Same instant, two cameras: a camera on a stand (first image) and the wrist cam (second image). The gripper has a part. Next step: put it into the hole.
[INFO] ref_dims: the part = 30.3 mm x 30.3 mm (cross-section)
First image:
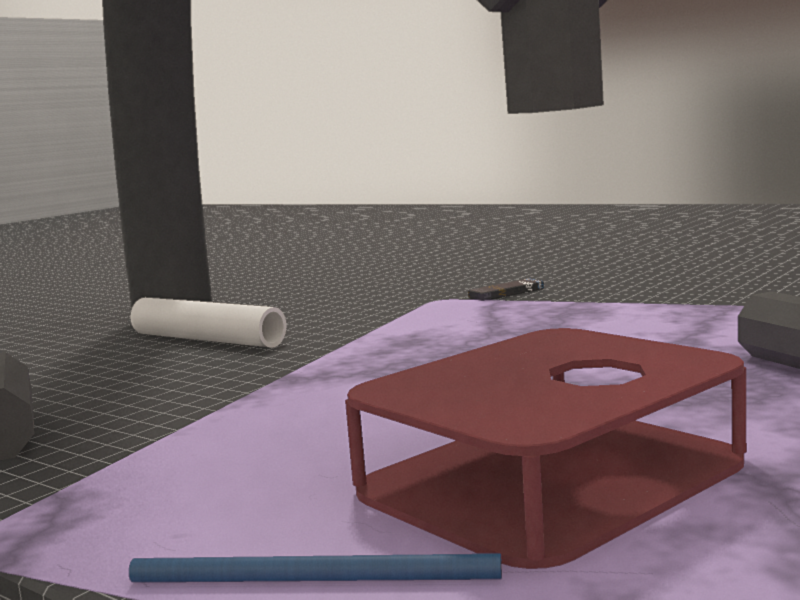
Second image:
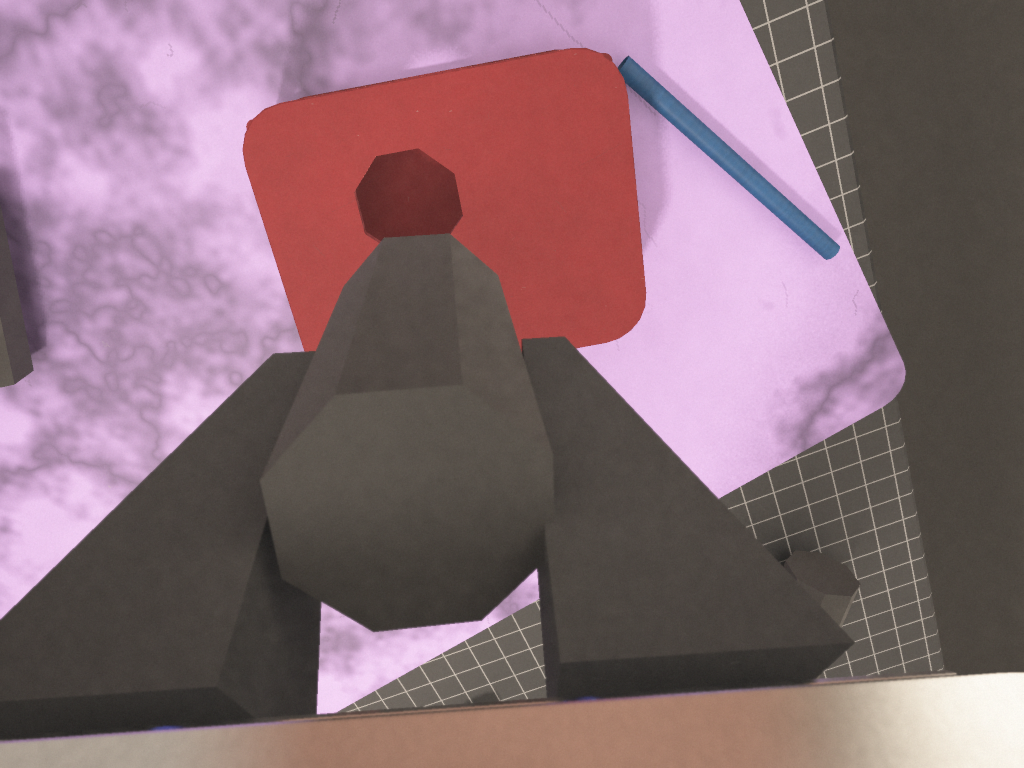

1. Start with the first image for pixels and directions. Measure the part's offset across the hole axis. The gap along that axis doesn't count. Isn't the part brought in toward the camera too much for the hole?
Yes

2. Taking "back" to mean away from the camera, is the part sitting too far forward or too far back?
too far forward

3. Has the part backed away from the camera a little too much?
No

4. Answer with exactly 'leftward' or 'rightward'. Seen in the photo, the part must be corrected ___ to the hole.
rightward

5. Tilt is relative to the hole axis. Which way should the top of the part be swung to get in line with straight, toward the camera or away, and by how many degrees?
Away from the camera, 2°

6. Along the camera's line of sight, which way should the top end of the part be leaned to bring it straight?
Away from the camera

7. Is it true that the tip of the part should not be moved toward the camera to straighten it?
No
